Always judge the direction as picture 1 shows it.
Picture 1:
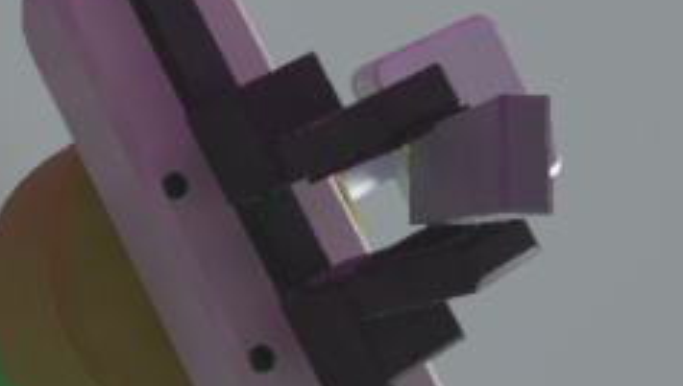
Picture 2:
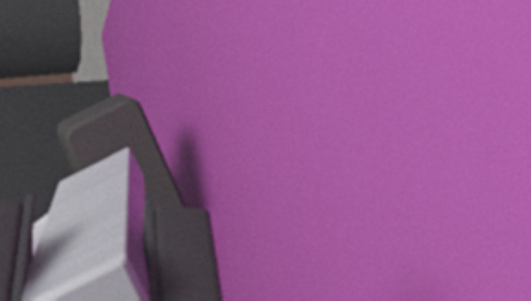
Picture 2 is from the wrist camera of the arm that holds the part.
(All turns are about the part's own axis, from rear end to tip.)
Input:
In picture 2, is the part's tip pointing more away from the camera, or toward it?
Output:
Away
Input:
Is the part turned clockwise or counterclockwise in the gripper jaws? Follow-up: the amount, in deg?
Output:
29° clockwise
